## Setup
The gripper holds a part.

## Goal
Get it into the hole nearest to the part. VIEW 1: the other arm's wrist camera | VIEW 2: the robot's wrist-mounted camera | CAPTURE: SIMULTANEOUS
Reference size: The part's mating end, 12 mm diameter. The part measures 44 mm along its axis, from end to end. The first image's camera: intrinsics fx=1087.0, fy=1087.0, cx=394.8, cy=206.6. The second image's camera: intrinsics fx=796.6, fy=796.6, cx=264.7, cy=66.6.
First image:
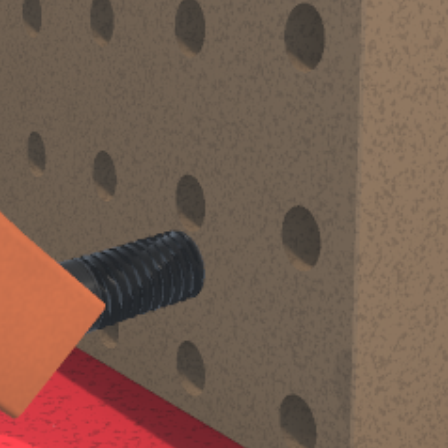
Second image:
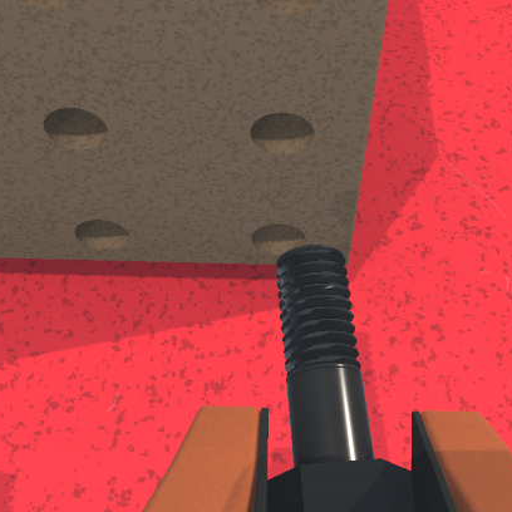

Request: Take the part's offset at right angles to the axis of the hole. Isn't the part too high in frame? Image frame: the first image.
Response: No
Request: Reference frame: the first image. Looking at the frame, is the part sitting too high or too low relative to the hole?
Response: Too low
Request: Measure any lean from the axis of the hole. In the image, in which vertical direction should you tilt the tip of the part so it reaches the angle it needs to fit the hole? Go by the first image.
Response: Down
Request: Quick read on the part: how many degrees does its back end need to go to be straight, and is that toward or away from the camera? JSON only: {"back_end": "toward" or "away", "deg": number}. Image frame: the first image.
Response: {"back_end": "away", "deg": 4}
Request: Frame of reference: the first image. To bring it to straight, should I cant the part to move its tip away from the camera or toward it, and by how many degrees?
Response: Tip toward the camera, 4°
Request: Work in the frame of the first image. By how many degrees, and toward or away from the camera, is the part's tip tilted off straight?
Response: 4 degrees, away from the camera.
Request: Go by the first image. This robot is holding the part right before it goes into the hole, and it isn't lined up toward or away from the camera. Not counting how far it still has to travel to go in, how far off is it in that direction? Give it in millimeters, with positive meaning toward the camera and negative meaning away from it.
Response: +5 mm
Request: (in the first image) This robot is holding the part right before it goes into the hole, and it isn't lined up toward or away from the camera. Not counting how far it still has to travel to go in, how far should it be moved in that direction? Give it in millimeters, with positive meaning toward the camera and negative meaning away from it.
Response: -5 mm
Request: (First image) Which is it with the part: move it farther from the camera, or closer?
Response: Move it farther from the camera, 5 mm.
